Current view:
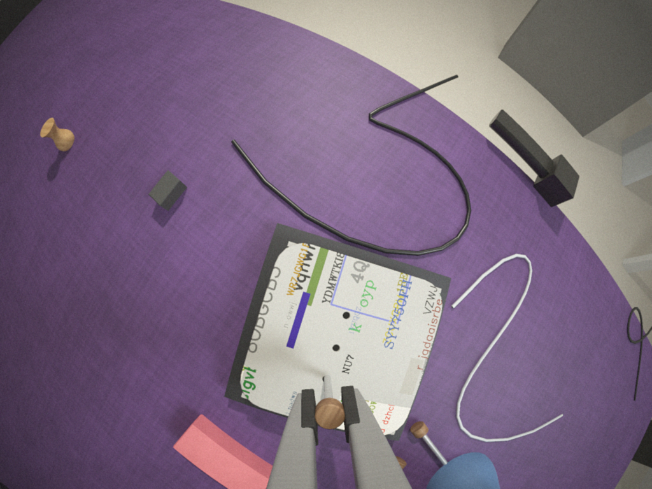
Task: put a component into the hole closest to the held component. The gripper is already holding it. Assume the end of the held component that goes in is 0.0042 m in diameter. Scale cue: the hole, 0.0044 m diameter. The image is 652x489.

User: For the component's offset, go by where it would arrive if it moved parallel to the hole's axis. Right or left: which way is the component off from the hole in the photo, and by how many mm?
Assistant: Right, 1.1 mm
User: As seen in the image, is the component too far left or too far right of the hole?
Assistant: Too far right
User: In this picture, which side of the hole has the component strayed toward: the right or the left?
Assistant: It has strayed toward the right.
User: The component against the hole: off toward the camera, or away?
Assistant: toward the camera
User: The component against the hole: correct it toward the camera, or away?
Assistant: away
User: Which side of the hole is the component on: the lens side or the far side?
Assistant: the lens side
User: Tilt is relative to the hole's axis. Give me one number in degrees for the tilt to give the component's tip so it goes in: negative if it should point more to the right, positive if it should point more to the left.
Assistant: +3°
